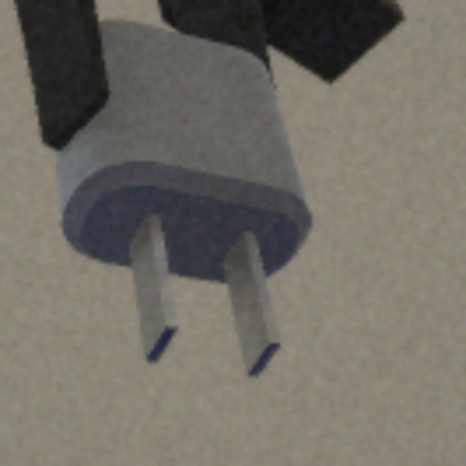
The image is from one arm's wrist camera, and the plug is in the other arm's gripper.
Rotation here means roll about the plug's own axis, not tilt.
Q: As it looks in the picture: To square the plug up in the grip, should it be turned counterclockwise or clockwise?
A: Clockwise
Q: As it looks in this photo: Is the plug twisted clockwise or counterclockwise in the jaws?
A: Counterclockwise
